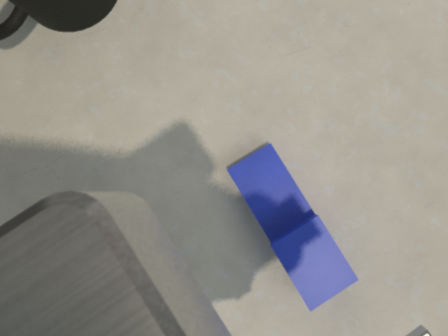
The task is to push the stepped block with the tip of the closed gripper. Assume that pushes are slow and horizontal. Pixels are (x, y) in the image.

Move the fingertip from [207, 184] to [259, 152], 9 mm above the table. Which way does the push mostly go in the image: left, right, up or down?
right

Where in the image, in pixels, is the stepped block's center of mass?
[296, 234]

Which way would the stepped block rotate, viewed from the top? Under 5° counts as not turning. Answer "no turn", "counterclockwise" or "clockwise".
clockwise
